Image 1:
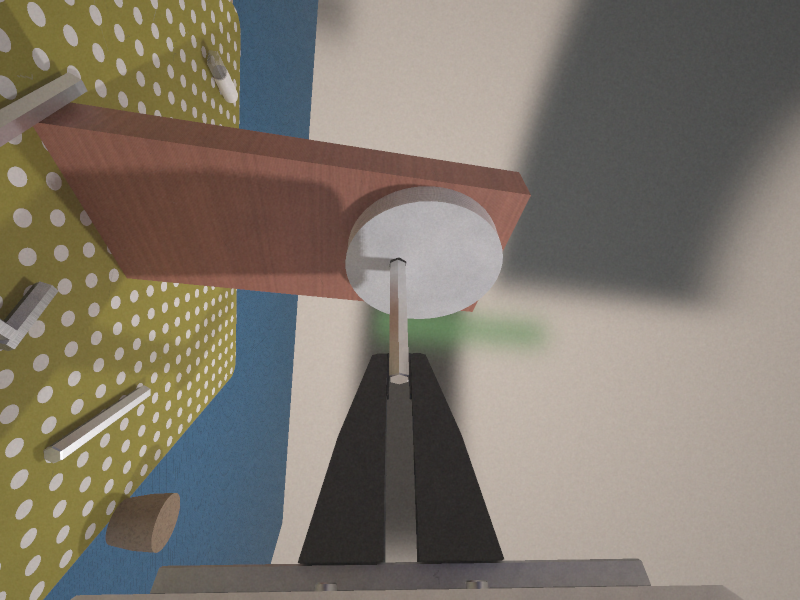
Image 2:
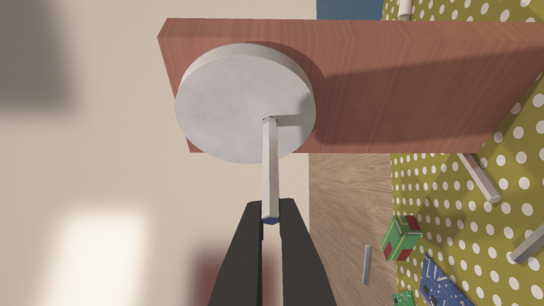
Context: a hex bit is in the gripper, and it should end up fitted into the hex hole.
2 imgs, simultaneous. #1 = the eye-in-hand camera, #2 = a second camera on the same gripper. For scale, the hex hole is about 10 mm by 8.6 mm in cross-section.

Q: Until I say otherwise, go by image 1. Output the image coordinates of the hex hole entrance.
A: (397, 264)
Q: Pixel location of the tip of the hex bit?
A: (397, 265)
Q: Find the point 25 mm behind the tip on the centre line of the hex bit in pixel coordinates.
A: (398, 300)
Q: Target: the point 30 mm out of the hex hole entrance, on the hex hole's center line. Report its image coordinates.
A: (398, 307)
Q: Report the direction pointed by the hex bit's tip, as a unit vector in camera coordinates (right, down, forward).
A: [-0.01, -0.74, 0.67]
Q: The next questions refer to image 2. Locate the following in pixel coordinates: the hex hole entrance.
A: (270, 122)
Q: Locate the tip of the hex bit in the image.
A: (270, 121)
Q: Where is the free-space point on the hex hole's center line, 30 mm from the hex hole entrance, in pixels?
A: (270, 159)
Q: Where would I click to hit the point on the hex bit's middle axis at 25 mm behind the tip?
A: (270, 151)
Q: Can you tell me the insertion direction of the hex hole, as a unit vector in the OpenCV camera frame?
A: [-0.01, -0.74, 0.67]
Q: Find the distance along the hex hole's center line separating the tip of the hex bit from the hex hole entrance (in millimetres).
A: 0.1
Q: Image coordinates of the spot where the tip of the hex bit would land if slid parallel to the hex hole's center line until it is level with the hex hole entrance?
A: (270, 121)
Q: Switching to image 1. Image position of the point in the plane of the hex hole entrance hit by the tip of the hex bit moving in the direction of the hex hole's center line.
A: (397, 265)
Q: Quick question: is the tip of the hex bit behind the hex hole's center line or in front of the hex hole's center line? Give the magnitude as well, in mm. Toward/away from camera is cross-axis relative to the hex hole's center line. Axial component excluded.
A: 0.7 mm behind
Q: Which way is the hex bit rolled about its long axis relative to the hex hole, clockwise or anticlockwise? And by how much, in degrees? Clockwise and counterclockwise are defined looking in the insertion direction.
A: 9 degrees anticlockwise
